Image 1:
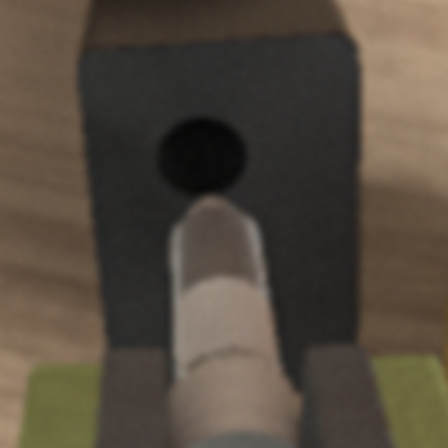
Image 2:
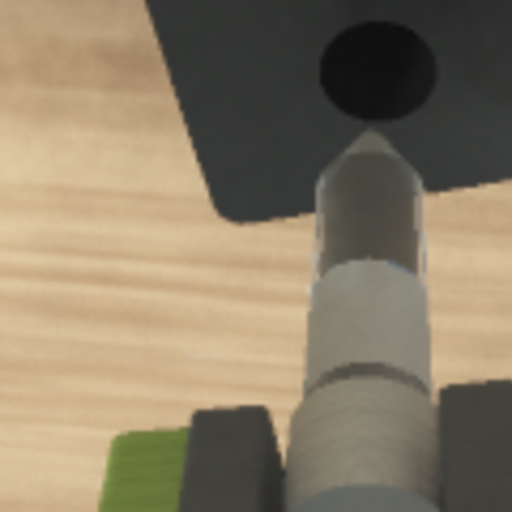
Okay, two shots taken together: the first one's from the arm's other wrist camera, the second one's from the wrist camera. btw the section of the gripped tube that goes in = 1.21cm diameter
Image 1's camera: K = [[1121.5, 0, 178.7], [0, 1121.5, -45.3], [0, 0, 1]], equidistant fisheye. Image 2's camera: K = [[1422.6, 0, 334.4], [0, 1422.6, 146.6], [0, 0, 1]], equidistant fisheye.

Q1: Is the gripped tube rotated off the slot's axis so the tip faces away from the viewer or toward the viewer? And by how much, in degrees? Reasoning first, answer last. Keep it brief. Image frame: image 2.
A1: Tip at (370, 141)
50 mm back along its center line: (367, 449)
If it were straight, that would be at (368, 449)
The difference has a component of 0.9 px away from the viewer
At about 7.66 px/mm, that's 0.9 / 7.66 = 0.1 mm
Its back end leans asin(0.1 / 50) = 0° that way
Answer: 0°
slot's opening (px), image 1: (201, 157)
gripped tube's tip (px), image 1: (211, 205)
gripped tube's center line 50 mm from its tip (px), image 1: (232, 417)
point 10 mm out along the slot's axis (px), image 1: (204, 186)
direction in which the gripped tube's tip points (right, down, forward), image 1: [-0.02, -0.28, 0.96]
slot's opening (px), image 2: (377, 72)
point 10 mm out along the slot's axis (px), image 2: (378, 115)
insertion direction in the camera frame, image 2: [0.02, -0.56, 0.83]
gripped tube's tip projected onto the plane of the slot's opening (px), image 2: (370, 73)
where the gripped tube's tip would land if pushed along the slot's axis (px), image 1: (207, 158)
